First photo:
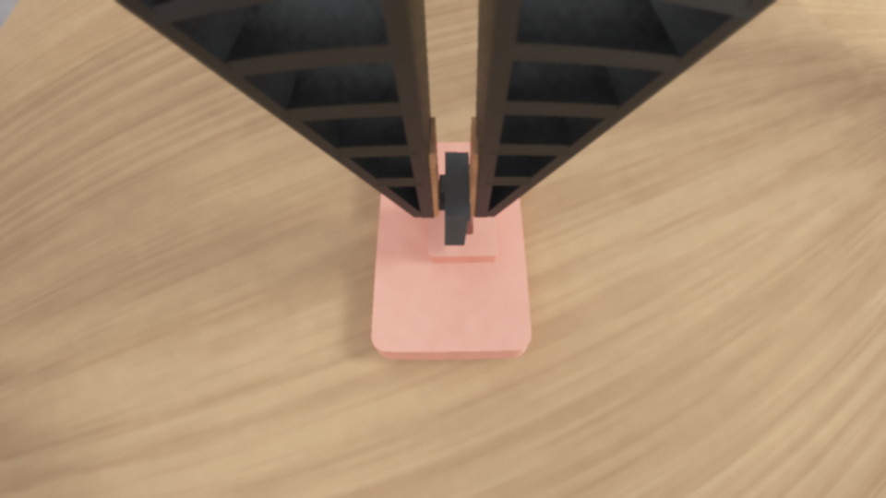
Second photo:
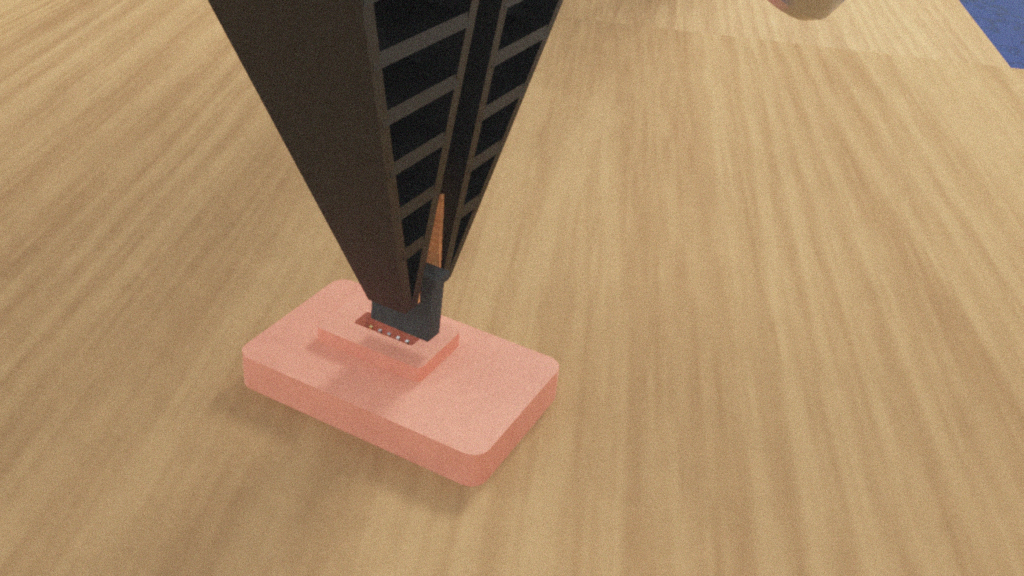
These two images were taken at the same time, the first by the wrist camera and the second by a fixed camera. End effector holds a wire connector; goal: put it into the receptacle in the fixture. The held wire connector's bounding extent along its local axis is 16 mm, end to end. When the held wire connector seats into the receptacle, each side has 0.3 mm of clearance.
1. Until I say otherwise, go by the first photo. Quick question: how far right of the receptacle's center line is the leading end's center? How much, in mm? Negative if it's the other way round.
-2.0

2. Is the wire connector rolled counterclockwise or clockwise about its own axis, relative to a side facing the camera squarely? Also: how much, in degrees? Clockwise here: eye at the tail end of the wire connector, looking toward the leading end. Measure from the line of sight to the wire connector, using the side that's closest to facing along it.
counterclockwise, 4.8 degrees

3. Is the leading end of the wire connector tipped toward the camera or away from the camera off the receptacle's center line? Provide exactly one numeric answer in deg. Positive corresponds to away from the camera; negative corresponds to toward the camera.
1.1

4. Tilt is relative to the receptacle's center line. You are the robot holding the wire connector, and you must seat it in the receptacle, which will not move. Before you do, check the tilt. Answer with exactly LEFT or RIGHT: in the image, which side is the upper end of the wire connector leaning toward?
RIGHT

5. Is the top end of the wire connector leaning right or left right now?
Right

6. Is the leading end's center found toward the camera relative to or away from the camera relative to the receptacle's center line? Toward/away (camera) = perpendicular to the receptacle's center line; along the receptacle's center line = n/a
toward

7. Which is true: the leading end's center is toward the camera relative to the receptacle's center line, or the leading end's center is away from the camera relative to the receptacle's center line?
toward

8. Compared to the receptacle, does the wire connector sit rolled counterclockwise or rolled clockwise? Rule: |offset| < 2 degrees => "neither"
neither
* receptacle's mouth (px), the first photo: (462, 207)
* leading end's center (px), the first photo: (454, 218)
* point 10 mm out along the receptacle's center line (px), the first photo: (462, 186)
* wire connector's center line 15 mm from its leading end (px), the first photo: (457, 185)
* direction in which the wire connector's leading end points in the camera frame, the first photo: [-0.02, 0.43, 0.90]
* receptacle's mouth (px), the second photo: (389, 328)
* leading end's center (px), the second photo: (404, 325)
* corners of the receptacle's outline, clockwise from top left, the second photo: (353, 322), (367, 311), (425, 334), (411, 346)
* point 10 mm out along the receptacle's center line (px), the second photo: (389, 291)
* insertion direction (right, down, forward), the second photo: [-0.08, 0.84, 0.54]
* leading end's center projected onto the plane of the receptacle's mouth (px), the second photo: (404, 341)
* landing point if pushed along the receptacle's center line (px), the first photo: (454, 226)
